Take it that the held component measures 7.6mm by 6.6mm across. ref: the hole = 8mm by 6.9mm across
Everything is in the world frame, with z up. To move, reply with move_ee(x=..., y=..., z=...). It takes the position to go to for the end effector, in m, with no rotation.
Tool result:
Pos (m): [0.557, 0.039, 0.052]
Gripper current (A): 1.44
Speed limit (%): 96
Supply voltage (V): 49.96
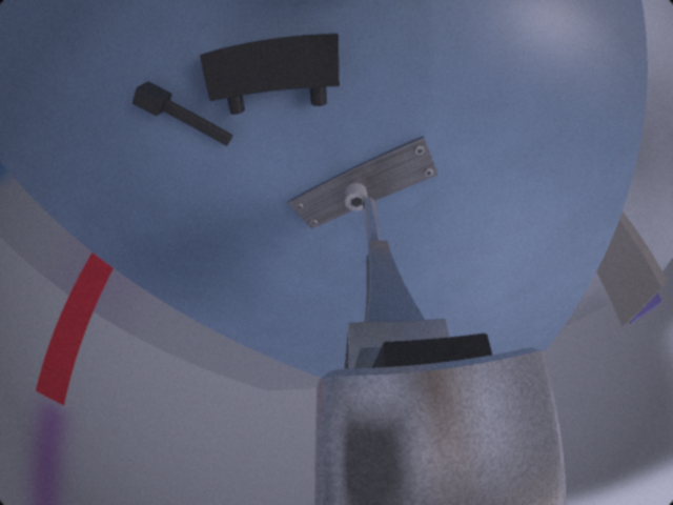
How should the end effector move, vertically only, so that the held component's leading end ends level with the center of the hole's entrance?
move_ee(x=0.557, y=0.039, z=0.050)
